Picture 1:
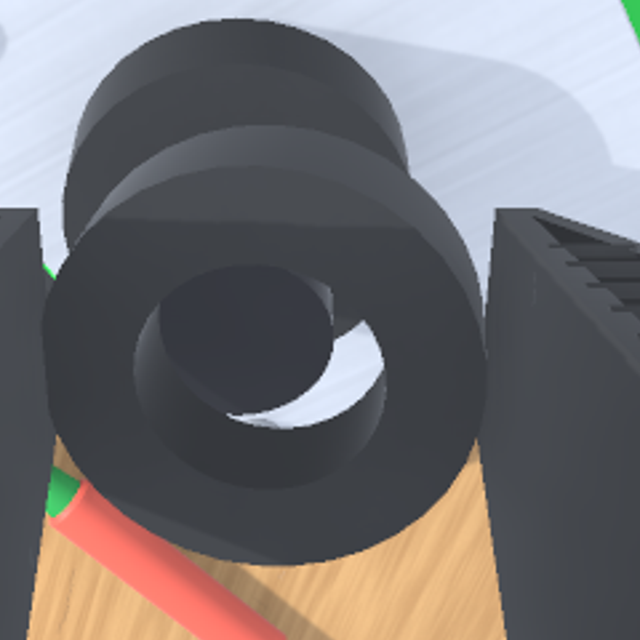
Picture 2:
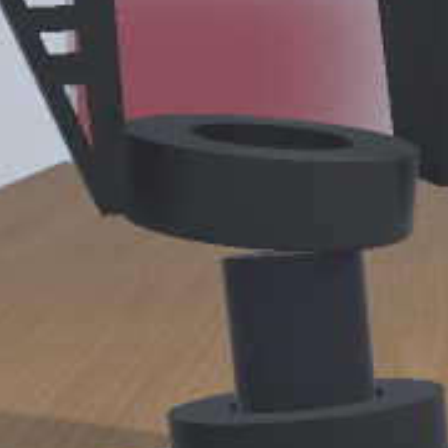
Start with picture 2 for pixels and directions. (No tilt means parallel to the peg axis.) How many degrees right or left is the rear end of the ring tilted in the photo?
9° right.
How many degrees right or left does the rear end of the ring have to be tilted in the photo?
9° left.
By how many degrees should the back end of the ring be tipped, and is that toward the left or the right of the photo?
9°, toward the left.
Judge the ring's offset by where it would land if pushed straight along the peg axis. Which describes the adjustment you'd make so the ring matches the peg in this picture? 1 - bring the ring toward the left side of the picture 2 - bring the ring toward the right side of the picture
2
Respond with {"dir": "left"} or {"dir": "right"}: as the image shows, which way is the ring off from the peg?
{"dir": "left"}
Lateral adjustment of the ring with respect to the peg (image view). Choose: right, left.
Right
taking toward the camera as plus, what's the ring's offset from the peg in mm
+4 mm
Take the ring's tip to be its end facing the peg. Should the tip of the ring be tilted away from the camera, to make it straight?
No
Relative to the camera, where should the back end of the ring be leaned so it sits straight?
Away from the camera
